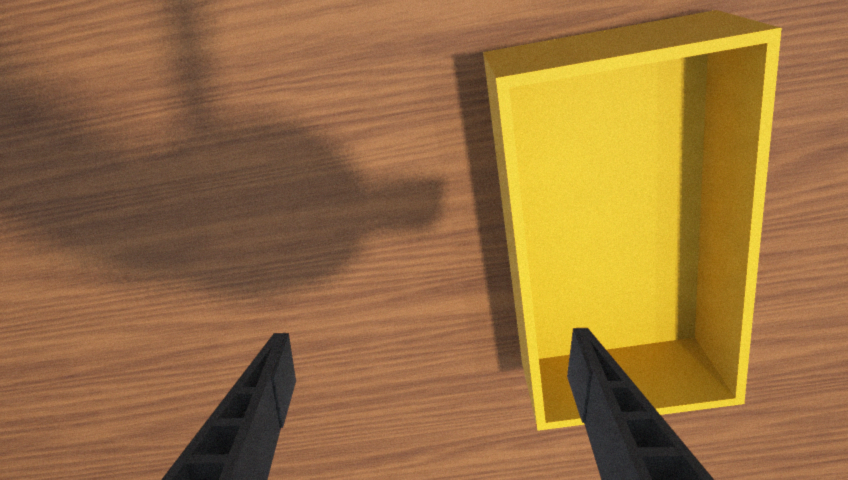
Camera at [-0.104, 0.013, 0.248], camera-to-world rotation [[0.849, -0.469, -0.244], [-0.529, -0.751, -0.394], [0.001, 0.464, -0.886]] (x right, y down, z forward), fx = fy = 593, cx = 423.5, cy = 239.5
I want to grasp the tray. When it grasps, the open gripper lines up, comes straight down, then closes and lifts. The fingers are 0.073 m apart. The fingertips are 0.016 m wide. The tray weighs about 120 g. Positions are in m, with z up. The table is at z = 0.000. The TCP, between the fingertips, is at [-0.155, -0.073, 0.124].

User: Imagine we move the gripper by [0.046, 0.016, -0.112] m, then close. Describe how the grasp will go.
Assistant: It's held firmly, and lifts cleanly.
